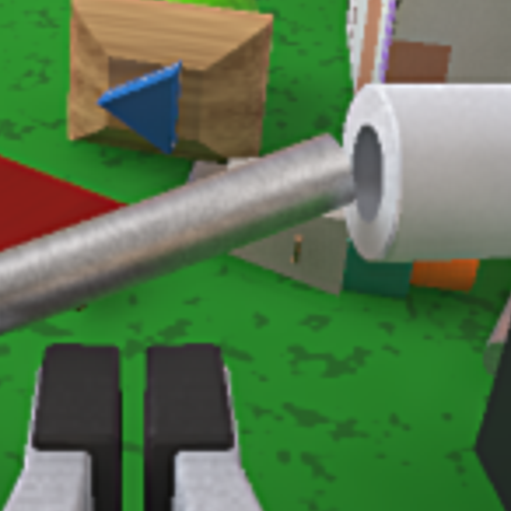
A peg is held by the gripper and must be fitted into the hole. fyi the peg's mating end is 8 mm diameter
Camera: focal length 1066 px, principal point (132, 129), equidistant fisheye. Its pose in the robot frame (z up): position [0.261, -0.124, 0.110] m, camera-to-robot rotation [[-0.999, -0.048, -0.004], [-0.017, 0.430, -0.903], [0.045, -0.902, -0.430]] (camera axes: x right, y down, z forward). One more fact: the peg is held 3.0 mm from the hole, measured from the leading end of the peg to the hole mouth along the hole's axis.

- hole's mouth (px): (367, 173)
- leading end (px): (337, 169)
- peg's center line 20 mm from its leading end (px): (162, 235)
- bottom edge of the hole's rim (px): (367, 223)
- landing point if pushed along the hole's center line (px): (364, 168)
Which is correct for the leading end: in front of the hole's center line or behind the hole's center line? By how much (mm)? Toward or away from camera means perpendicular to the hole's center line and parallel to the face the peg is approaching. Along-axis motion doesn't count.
0.9 mm behind
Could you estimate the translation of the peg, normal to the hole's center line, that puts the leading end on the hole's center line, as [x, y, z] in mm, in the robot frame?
[-0.1, 1.0, 0.0]
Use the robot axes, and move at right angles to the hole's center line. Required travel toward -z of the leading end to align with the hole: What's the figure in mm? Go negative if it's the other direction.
0.0
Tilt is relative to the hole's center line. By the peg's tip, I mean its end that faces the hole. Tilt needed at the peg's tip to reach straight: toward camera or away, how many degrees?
Toward, 2.8°
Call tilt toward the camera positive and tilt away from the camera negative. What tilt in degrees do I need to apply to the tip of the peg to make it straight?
+2.8°
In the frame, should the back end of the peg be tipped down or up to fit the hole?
up
